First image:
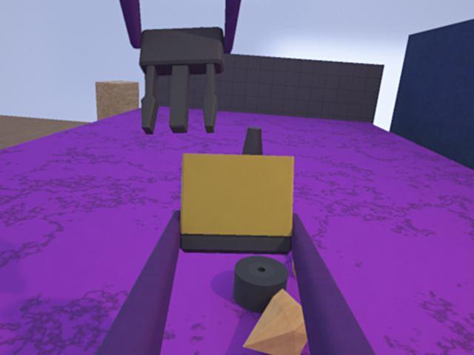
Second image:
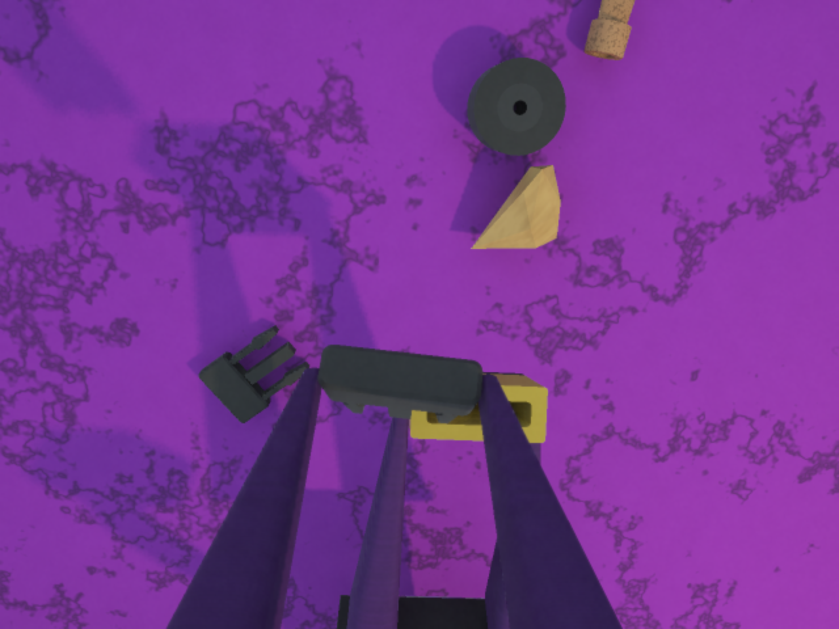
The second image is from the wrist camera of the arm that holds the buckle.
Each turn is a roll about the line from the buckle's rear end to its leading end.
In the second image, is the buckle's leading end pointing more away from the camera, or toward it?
away

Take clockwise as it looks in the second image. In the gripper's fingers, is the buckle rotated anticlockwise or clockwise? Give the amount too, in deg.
clockwise, 5 degrees

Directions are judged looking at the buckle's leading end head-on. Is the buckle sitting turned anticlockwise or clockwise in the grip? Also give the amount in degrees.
anticlockwise, 5 degrees
